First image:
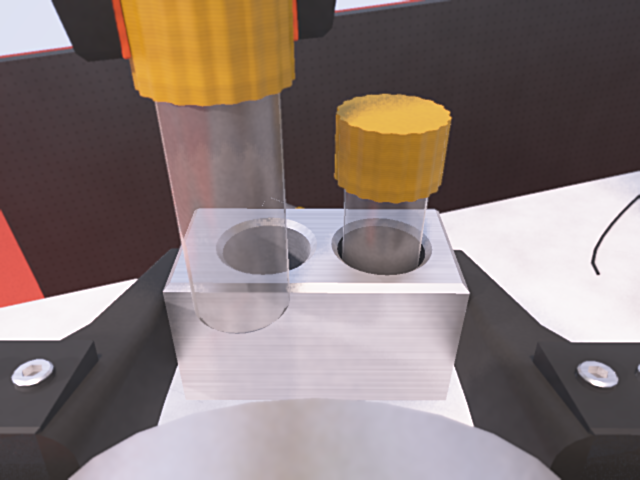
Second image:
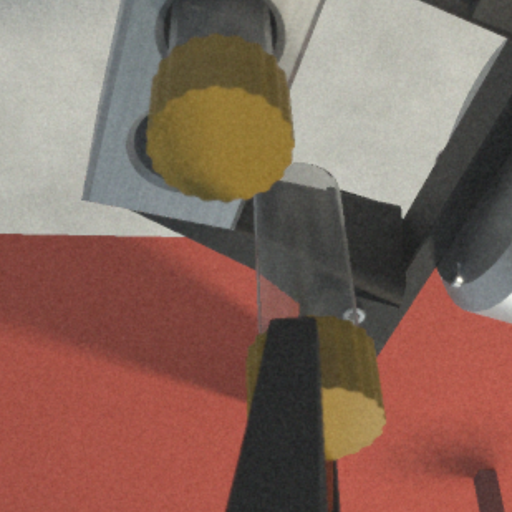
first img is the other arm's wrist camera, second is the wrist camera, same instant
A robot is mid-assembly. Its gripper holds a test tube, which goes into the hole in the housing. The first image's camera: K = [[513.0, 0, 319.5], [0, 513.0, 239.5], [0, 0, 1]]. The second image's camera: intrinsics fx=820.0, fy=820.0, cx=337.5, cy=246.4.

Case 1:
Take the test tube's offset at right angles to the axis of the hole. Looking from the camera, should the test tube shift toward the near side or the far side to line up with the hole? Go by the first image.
Far side

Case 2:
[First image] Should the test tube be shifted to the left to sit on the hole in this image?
No

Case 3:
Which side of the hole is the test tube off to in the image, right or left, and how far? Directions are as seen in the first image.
Left, 5.2 mm

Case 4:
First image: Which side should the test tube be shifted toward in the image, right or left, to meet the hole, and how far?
Right, 5.2 mm
